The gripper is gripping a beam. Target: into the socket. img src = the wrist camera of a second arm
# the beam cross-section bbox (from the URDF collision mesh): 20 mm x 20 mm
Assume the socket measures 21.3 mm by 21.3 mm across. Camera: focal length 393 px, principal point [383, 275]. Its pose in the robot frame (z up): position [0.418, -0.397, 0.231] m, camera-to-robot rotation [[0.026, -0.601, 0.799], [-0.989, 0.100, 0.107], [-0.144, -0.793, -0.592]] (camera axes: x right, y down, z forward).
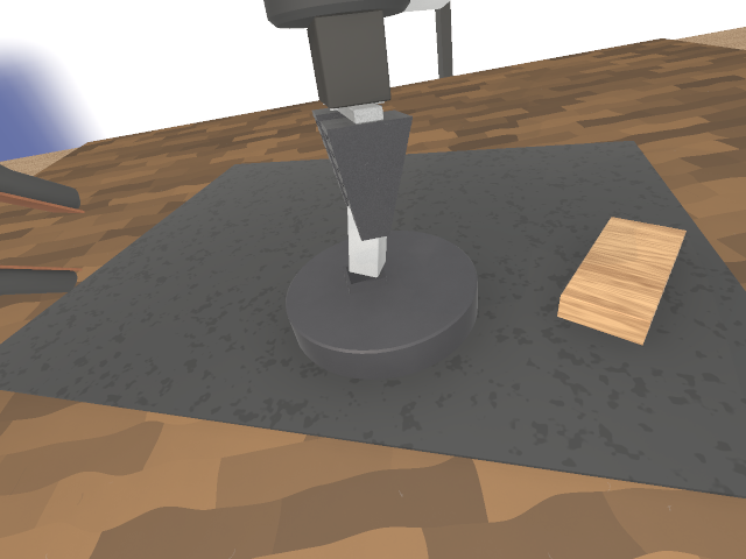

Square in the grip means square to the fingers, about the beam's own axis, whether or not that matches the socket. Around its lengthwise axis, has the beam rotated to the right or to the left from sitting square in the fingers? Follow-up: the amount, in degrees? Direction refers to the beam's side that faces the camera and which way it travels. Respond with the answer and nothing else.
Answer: 30° left

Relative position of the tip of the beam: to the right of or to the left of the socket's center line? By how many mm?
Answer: 3.6 mm right

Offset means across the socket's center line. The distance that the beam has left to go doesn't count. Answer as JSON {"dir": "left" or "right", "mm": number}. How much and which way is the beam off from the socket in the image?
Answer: {"dir": "right", "mm": 3.6}

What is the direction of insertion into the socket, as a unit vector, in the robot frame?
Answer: [0.00, 0.00, -1.00]

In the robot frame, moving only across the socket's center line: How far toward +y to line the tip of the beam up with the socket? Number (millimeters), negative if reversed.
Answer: +3.6

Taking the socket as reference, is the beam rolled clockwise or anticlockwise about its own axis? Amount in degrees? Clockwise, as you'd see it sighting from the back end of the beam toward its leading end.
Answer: 31° clockwise

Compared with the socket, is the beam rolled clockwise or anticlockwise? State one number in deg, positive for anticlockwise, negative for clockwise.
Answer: -31

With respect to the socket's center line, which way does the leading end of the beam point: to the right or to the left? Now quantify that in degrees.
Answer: 10° left

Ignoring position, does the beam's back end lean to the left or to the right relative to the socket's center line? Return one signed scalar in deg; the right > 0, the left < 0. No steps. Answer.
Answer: +10

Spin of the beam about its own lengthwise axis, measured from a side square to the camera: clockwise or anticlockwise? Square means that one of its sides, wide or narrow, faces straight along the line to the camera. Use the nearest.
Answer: Clockwise
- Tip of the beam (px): [367, 265]
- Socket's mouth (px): [363, 271]
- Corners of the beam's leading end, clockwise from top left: [358, 254], [386, 260], [377, 277], [348, 271]
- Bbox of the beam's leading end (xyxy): [348, 254, 386, 277]
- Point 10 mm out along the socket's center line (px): [360, 259]
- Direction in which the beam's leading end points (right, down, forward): [-0.03, 0.77, 0.64]
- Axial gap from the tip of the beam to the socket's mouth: 4.0 mm
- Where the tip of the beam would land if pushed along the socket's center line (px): [368, 270]
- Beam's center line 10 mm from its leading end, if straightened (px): [365, 253]
